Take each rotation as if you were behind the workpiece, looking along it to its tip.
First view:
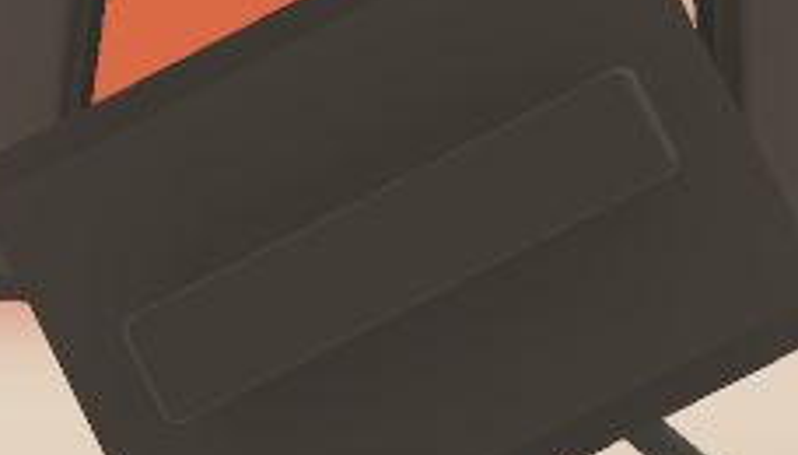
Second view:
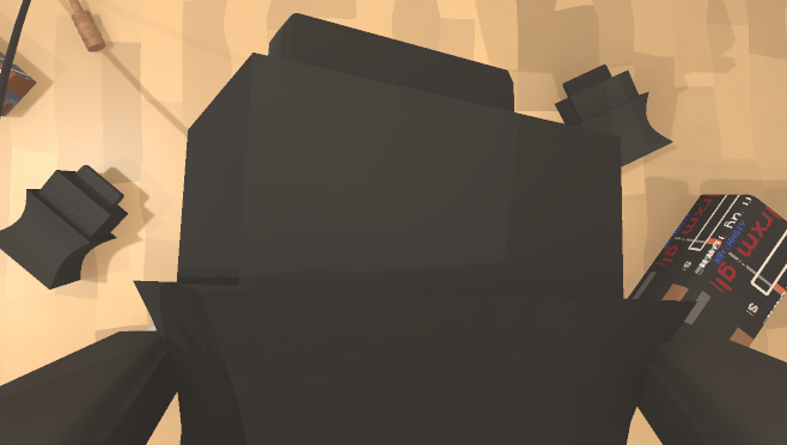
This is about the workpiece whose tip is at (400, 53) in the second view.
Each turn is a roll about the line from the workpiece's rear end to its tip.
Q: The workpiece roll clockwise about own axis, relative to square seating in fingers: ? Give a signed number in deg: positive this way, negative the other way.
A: 30
